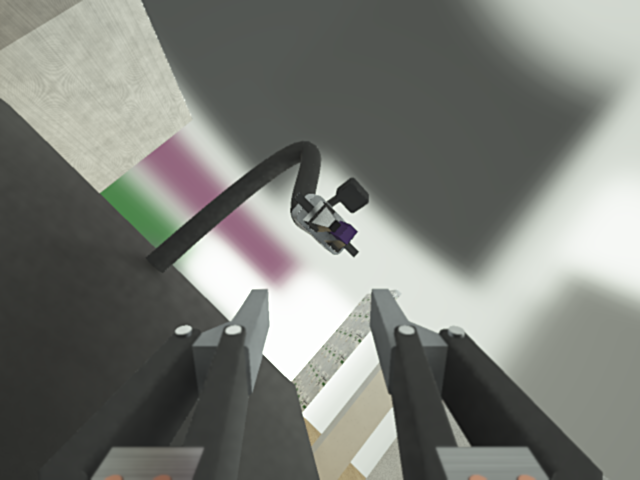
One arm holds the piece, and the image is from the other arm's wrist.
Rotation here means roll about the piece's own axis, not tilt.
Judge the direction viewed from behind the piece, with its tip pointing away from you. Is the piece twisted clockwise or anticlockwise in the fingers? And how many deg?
0°
